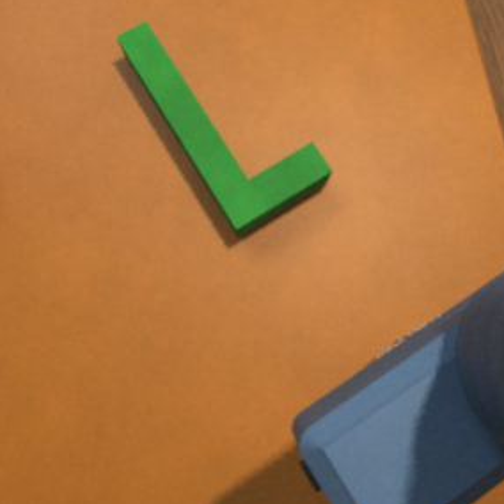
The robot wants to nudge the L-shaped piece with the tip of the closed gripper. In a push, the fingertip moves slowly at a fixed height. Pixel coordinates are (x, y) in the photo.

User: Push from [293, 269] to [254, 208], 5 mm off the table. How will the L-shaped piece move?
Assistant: It slides along with almost no turn.
